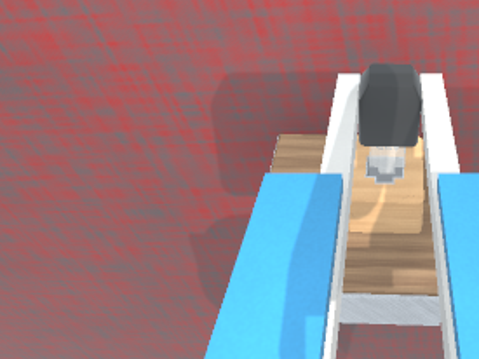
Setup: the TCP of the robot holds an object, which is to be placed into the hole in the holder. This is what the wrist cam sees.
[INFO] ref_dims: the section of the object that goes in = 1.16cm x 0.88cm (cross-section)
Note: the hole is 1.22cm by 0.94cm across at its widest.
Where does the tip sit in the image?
(386, 158)

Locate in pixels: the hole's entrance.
(385, 167)

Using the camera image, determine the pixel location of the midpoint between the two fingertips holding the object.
(390, 84)

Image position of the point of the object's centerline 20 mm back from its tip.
(388, 120)

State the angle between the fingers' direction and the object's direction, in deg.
74.2°

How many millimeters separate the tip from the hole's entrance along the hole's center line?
5.4 mm

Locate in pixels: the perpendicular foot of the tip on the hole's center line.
(385, 157)

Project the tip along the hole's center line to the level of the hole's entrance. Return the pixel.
(386, 168)

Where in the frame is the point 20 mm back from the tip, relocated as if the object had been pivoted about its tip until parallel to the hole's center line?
(386, 120)

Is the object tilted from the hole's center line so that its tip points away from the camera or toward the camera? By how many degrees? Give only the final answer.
away, 0.2°

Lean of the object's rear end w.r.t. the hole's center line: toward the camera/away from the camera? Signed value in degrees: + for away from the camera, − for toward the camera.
-0.2

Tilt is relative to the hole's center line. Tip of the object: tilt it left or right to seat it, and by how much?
Right by 2.1°

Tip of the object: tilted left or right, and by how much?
Left by 2.1°

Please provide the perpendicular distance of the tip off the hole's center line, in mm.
0.8 mm
